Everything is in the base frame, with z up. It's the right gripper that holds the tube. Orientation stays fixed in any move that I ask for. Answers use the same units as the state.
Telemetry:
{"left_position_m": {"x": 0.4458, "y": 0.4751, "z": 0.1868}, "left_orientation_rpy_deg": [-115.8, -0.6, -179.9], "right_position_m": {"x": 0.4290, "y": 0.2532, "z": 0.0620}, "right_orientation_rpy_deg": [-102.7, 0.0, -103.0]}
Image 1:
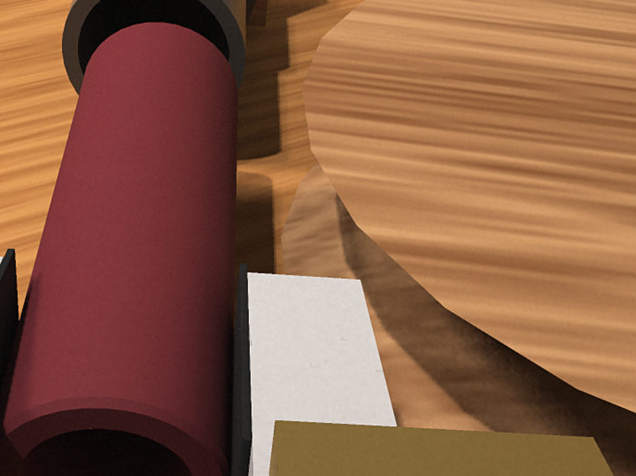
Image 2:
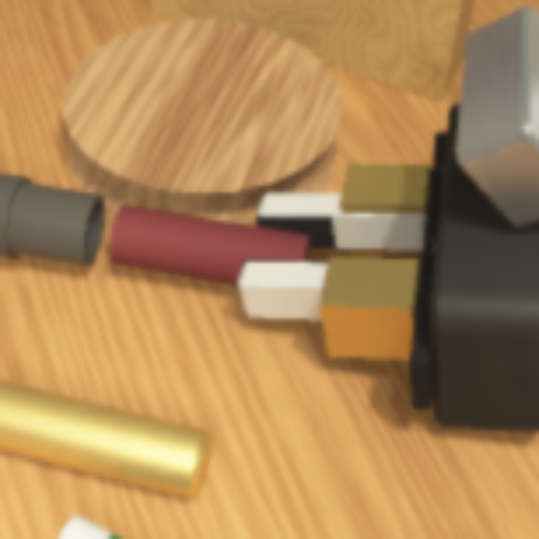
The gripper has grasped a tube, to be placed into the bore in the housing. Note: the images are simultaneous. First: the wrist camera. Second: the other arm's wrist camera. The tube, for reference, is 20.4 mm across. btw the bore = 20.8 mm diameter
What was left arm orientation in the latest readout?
[-115.8, -0.6, -179.9]
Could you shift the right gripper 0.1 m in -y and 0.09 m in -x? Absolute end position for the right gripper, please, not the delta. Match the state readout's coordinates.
{"x": 0.3390, "y": 0.1532, "z": 0.0620}
